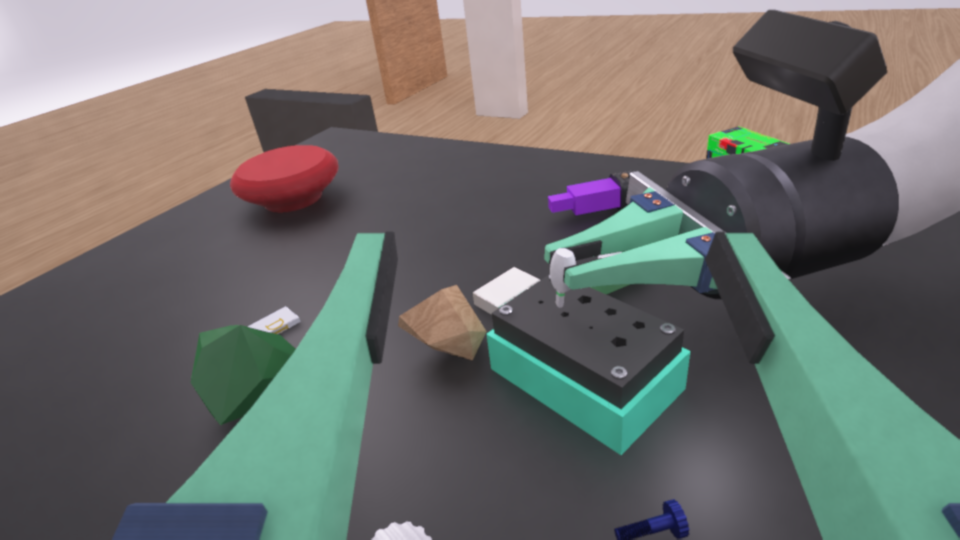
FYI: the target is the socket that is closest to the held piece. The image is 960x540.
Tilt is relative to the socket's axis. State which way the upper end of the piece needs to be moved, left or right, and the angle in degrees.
Left, 6 degrees
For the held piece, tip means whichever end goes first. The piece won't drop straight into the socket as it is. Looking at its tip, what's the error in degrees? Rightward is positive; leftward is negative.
-6°
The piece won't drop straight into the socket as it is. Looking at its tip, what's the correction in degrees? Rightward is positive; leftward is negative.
+6°
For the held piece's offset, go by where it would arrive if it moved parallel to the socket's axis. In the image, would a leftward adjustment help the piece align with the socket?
No
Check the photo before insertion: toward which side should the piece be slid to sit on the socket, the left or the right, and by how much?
The right, 2.5 mm
